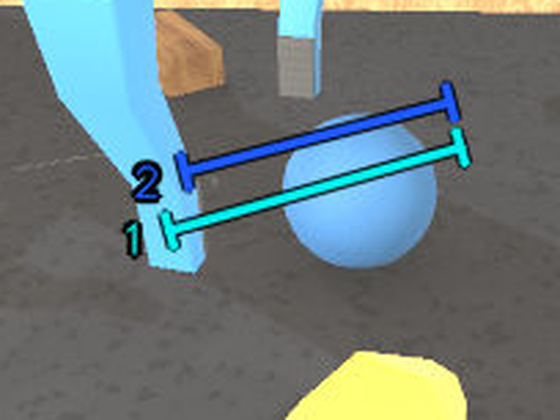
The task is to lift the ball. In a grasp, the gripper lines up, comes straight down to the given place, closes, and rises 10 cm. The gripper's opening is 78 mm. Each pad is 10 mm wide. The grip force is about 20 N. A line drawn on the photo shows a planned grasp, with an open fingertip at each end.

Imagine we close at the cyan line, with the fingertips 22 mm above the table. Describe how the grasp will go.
It's held firmly, and lifts cleanly.
